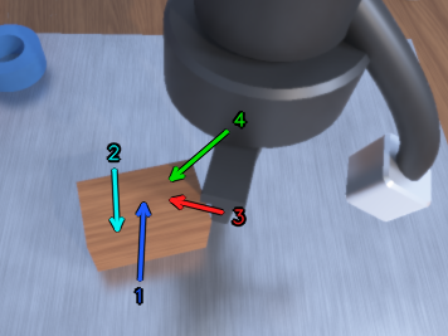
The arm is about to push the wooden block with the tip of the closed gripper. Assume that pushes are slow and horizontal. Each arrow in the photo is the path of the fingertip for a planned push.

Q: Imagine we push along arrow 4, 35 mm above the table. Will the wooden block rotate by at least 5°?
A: No
